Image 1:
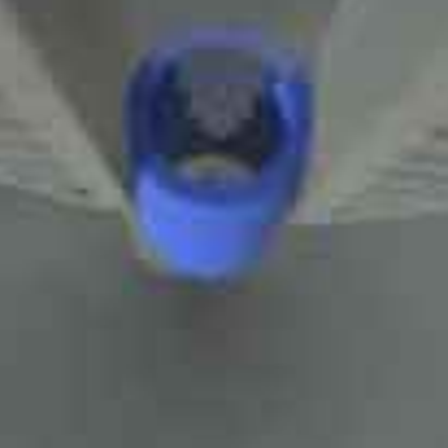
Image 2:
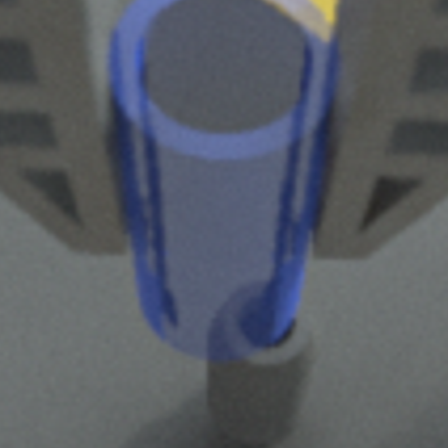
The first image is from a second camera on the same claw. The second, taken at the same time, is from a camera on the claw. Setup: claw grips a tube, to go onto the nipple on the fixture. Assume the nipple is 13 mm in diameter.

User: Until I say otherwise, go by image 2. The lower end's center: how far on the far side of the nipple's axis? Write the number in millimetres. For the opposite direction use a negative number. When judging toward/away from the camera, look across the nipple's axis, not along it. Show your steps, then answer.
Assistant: Lower end at [218, 286], nipple at [265, 321]
Gap along the axis ≈ 4.6 mm
Pushed straight on, it lands at [218, 302]
Its miss has a component of 15.4 px away from the camera
Scale that way ≈ 8.27 px/mm
Offset = 15.4 / 8.27 = 1.9 mm
Answer: 1.9
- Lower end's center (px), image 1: [212, 208]
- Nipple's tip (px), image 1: [172, 195]
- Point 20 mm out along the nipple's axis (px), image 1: [170, 159]
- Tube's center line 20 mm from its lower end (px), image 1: [215, 172]
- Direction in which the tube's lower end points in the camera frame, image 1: [-0.10, 0.30, 0.95]
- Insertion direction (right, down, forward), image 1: [-0.10, 0.30, 0.95]
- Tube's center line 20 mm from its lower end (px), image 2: [220, 202]
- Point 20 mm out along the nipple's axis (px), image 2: [274, 245]
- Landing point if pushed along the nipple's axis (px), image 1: [212, 215]
